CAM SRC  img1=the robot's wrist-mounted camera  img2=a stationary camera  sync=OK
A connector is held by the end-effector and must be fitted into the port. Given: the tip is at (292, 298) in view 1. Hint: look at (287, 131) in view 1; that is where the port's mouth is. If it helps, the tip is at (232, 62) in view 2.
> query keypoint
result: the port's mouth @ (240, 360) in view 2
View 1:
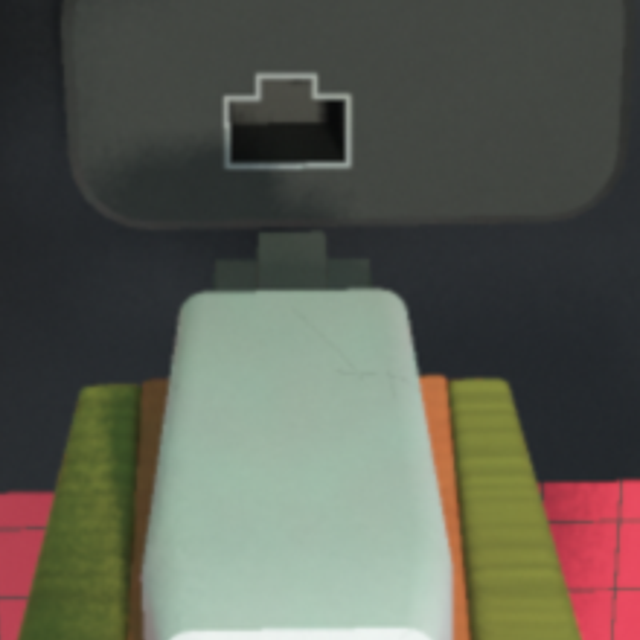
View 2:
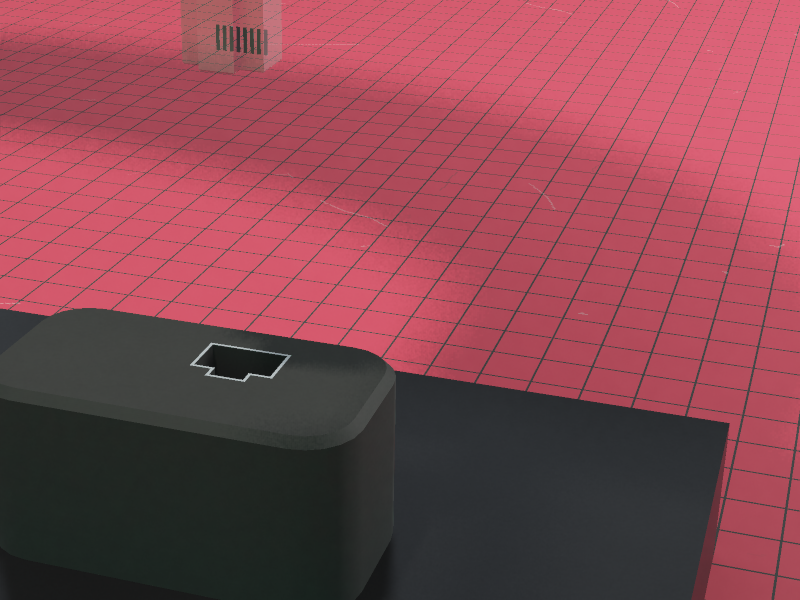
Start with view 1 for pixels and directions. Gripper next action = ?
It's lined up and straight, so push it straight in.
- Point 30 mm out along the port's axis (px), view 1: (291, 233)
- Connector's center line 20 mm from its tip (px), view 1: (294, 414)
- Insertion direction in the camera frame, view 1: [-0.01, -0.32, 0.95]
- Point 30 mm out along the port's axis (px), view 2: (235, 166)
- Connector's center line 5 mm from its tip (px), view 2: (231, 25)
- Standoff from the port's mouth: 44.8 mm
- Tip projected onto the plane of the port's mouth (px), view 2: (240, 360)
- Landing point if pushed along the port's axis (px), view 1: (287, 130)
